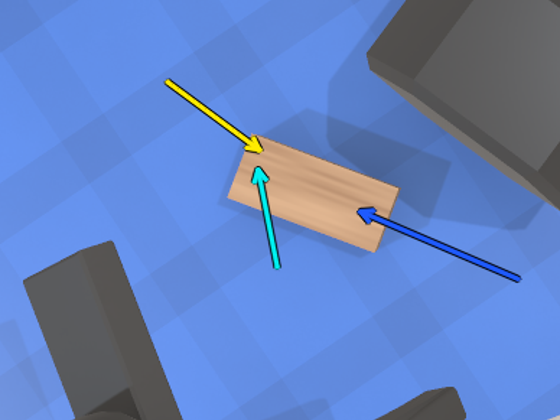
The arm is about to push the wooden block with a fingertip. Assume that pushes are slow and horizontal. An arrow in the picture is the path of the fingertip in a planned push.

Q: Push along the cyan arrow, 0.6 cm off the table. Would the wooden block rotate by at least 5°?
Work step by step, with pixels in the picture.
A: The push goes from (277, 267) to (258, 169).
In the picture, it goes mostly up.
The center of mass is at (316, 192).
The push's line passes left of the center of mass.
Pushing up, left of the center of mass, turns it clockwise.
Answer: Yes.
